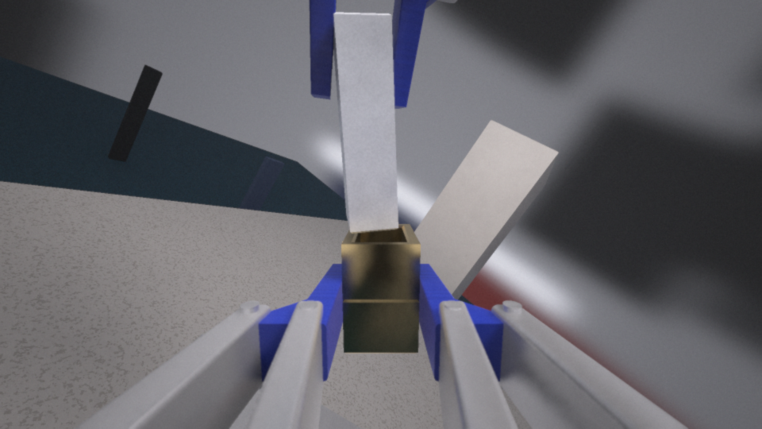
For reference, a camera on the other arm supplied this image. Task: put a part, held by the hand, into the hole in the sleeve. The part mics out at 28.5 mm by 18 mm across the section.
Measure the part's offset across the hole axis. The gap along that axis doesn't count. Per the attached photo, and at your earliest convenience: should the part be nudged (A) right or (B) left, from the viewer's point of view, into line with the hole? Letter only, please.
A

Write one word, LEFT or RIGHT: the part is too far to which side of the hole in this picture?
LEFT

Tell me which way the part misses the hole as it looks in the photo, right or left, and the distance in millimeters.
Left, 4.6 millimeters

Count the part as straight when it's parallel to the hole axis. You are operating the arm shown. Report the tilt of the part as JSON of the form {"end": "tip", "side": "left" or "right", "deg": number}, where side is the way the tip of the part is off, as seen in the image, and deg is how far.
{"end": "tip", "side": "right", "deg": 3}

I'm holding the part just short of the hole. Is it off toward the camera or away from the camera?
It's off away from the camera.

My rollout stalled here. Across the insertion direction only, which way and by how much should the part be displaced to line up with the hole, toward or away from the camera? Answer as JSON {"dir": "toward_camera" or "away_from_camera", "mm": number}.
{"dir": "toward_camera", "mm": 5.0}

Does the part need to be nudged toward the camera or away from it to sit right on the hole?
Toward it

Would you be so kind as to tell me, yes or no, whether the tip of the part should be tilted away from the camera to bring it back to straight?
No
